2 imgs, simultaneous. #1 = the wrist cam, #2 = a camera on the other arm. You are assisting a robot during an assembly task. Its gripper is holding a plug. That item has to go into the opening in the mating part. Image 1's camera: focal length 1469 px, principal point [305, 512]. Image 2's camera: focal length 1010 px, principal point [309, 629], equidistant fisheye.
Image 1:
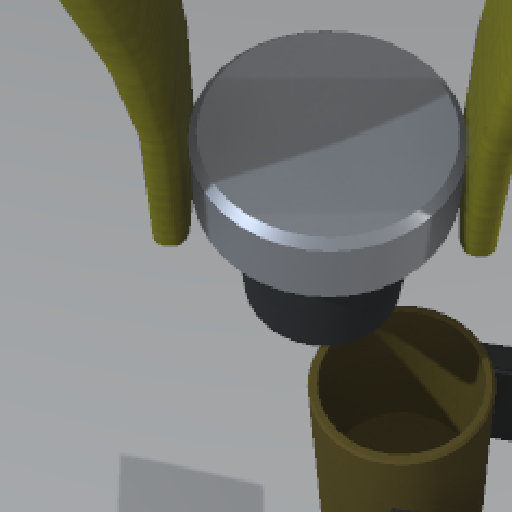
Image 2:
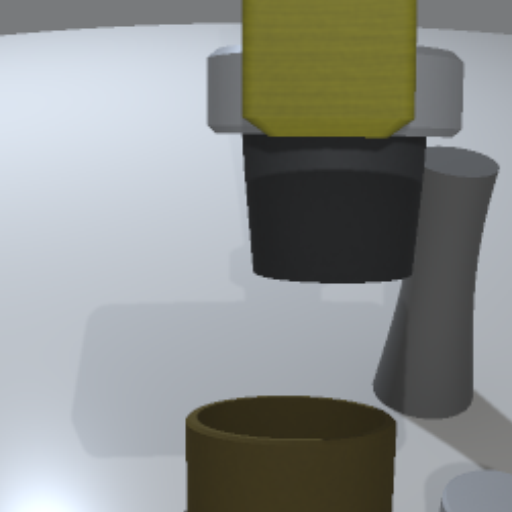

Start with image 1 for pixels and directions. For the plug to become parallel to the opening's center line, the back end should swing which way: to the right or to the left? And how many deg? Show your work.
Leading end at [323, 279]
20 mm back along its center line: [326, 171]
If it were straight, that would be at [314, 169]
The difference has a component of 12.4 px to the right
At about 9.27 px/mm, that's 12.4 / 9.27 = 1.3 mm
Its back end leans asin(1.3 / 20) = 4° that way, so its leading end points to the left
So: 4° left
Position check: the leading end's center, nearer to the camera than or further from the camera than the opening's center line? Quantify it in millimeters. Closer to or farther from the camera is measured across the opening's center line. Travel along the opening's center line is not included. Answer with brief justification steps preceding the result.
Image 1: leading end at [323, 279], opening at [401, 381]
Image 2: leading end at [332, 271], opening at [291, 415]
Let g be the gap along the axis, d the offset away from image 1's camera, and s the offset to the right in image 1
s ≈ -9.2 mm
In image 1 it looks 12.2 mm out along the axis: 0.53 g + 0.85 d + 0.04 s = 12.2
In image 2 it looks 17.6 mm out along the axis: 0.98 g + 0.01 d - 0.22 s = 17.6
Solving: g = 15.8 mm, d = 4.9 mm
So: 4.9 mm further
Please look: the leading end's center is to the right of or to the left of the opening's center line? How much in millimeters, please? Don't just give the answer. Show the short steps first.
Leading end at [323, 279], opening at [401, 381]
Gap along the axis ≈ 16.0 mm
Pushed straight in, it lands at [328, 352]
Its miss has a component of 71.1 px to the left
Scale that way ≈ 7.77 px/mm
Offset = 71.1 / 7.77 = 9.2 mm
So: 9.2 mm left
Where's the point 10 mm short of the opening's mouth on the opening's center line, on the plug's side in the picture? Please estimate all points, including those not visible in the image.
[401, 337]
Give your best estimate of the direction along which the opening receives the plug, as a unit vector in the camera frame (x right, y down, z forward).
[0.06, 0.45, 0.89]
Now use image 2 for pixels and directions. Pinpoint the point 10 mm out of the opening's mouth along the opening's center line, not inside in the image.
[292, 329]
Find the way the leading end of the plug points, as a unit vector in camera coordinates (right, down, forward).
[-0.01, 0.88, 0.48]
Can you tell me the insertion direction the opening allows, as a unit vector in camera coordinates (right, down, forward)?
[-0.02, 0.91, 0.42]
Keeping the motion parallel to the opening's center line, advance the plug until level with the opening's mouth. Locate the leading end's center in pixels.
[328, 400]
